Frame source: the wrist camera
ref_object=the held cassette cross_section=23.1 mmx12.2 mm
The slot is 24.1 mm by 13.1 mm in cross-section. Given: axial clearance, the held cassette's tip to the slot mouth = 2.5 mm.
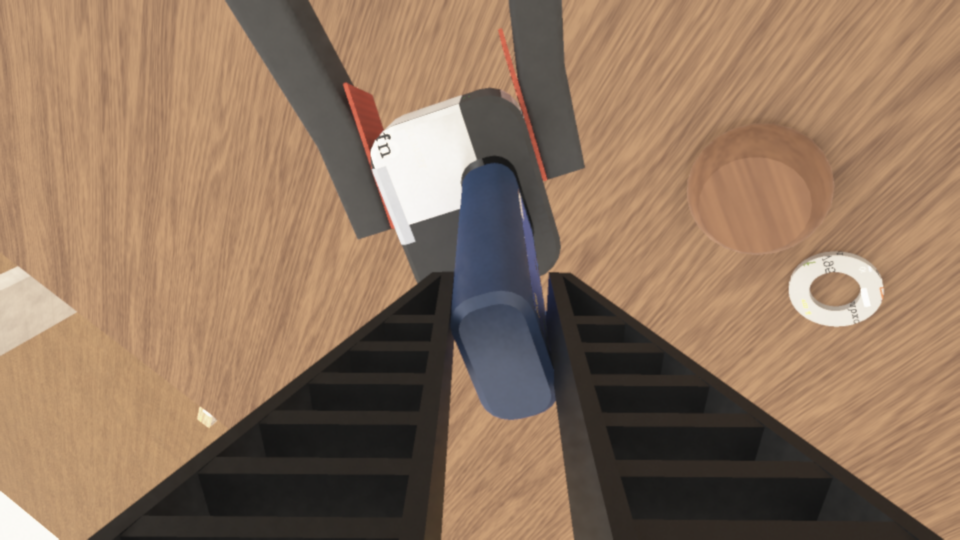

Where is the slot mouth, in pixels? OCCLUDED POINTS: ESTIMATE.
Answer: [498, 207]
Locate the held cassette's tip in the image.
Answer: [498, 210]
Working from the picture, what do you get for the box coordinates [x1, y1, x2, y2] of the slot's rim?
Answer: [460, 155, 534, 256]
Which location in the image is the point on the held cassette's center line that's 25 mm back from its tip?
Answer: [500, 261]
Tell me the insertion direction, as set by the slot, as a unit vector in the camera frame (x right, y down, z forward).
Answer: [0.01, -0.37, 0.93]
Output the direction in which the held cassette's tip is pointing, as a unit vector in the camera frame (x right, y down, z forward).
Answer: [0.00, -0.47, 0.88]
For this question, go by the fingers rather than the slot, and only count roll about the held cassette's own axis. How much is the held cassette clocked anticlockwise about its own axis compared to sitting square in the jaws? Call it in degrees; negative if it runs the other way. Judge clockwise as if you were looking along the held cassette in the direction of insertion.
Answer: 18
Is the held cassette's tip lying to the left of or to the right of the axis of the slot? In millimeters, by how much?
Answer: 0.0 mm
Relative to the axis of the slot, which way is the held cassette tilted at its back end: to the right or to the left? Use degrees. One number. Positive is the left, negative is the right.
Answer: 0
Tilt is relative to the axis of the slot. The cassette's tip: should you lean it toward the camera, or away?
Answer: away
